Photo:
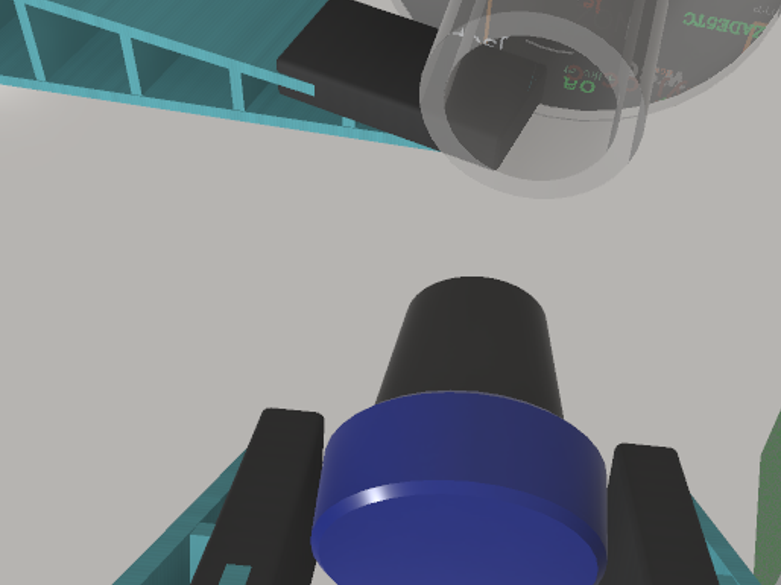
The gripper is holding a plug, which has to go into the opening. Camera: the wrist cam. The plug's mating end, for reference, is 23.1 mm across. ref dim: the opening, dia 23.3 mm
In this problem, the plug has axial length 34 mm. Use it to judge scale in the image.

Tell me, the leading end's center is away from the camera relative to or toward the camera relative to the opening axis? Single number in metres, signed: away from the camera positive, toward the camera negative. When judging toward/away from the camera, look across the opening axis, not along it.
0.011
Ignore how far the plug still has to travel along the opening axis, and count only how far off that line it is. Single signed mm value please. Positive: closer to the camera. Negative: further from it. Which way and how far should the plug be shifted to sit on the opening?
11
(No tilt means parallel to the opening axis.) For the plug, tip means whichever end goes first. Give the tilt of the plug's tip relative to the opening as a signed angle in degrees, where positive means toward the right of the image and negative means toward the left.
-9°
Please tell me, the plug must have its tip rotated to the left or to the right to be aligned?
To the right.
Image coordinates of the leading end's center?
[476, 323]
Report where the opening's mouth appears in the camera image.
[530, 112]
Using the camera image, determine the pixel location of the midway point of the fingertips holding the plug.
[461, 503]
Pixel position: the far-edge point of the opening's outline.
[512, 176]
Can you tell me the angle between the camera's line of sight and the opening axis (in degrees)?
40°
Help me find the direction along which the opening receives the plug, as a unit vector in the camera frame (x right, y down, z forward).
[0.23, -0.80, 0.56]
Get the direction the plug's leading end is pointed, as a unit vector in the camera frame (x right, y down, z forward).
[0.08, -0.82, 0.56]
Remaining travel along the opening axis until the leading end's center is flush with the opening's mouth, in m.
0.028 m
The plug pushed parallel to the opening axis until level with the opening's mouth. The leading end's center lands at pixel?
[517, 175]
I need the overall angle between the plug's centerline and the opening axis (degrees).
9°
